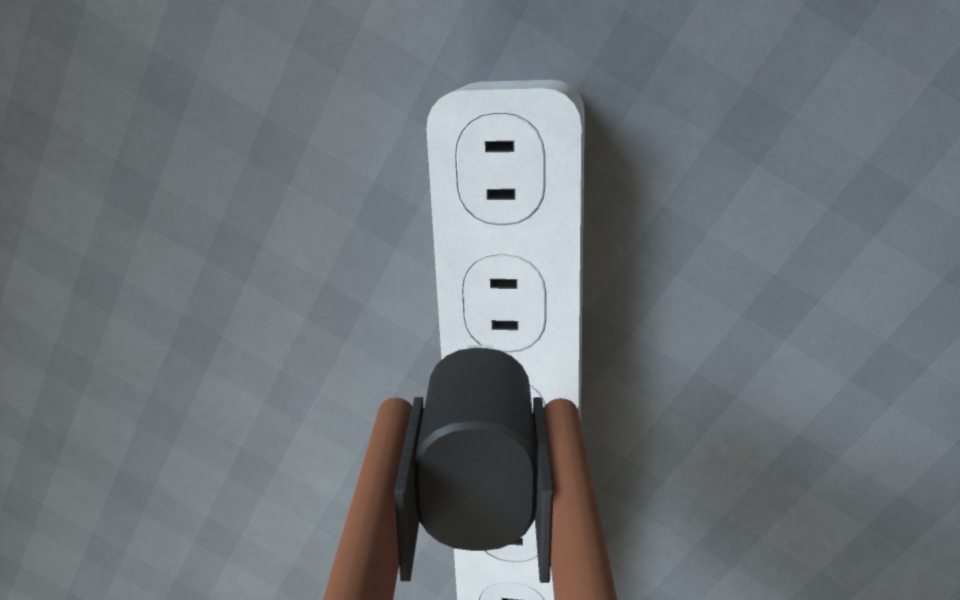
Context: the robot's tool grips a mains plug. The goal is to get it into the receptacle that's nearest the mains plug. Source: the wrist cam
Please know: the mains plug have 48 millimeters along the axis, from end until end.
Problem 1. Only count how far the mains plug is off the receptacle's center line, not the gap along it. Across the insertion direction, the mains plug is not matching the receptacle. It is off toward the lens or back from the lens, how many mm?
Back from the lens, 5.6 mm.
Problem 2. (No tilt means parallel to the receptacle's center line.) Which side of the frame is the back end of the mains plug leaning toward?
Right
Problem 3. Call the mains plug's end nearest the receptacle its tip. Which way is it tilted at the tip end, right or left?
left
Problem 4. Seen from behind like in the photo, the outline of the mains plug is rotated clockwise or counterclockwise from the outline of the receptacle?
clockwise
